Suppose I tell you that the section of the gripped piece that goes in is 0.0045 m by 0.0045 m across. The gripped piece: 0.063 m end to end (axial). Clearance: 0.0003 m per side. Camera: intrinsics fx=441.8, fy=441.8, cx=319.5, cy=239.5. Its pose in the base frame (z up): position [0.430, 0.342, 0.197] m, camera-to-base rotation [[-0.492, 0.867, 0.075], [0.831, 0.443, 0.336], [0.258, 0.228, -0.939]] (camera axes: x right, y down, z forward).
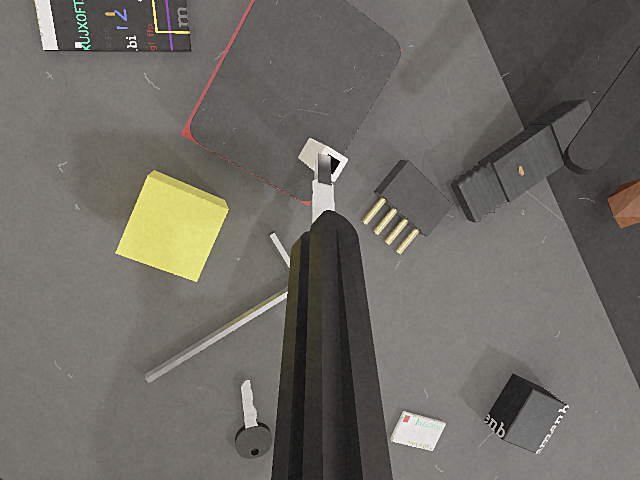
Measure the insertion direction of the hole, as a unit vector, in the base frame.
[-0.09, 0.00, -1.00]

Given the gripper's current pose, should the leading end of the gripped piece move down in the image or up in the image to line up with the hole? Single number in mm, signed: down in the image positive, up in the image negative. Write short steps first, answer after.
Tip at (322, 159), hole at (330, 164)
Gap along the axis ≈ 1.5 mm
Pushed straight in, it lands at (321, 159)
Its miss has a component of 5.4 px up in the image
Scale that way ≈ 2.82 px/mm
Offset = 5.4 / 2.82 = 1.9 mm
So: +1.9

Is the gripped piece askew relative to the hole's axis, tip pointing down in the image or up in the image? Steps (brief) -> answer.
Tip at (322, 159)
20 mm back along its center line: (323, 192)
If it were straight, that would be at (336, 168)
The difference has a component of 24.6 px down in the image
At about 3.17 px/mm, that's 24.6 / 3.17 = 7.8 mm
Its rear end leans asin(7.8 / 20) = 23° that way, so its tip points up in the image
So: Up

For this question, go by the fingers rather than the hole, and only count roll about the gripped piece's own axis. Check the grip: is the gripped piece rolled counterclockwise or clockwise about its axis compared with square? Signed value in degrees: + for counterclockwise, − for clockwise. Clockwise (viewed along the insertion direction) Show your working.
Across its tip, its midline runs from (316, 158) to (328, 161)
Square in the fingers, that would run from (317, 156) to (327, 163)
So it's rolled about 20° counterclockwise
So: +20

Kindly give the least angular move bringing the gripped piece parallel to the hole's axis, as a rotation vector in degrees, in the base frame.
[3, -25, 0]

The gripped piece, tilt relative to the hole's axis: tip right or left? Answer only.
Right

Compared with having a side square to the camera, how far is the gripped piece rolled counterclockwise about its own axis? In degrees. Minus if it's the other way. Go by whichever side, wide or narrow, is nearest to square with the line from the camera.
-18

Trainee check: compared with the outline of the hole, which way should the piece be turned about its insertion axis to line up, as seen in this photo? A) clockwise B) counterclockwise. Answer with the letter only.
A

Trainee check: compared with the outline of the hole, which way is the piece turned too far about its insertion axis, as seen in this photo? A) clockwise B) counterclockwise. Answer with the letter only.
B

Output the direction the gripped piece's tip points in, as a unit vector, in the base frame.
[-0.51, -0.04, -0.86]
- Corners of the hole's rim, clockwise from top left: (328, 154), (340, 161), (332, 174), (320, 167)
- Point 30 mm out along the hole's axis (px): (354, 179)
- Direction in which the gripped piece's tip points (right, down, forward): [-0.01, -0.66, 0.75]
